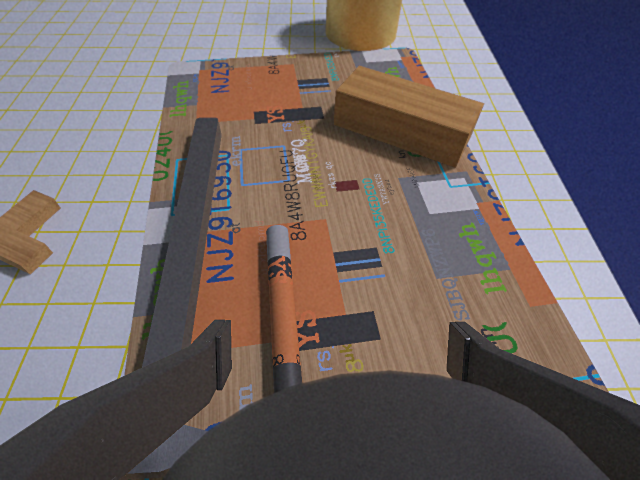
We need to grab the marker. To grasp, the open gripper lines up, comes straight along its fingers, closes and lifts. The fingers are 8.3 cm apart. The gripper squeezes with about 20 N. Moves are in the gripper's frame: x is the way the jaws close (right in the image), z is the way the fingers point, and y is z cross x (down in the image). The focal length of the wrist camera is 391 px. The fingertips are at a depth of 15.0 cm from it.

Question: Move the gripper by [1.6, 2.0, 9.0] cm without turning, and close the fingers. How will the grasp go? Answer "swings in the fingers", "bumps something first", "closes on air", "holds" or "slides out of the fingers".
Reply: bumps something first
